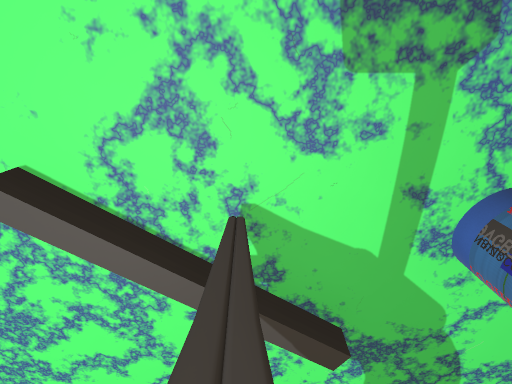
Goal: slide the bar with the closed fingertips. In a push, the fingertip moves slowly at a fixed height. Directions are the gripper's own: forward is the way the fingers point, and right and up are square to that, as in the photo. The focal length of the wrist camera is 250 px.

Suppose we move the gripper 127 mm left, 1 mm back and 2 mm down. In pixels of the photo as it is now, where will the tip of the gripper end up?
[20, 219]

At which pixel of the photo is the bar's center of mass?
[194, 281]

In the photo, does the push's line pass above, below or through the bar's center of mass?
Above it

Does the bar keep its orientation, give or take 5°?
No

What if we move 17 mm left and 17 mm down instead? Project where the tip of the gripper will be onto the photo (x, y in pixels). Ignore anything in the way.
[211, 238]

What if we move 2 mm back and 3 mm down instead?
[237, 227]

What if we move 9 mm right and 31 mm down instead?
[251, 250]
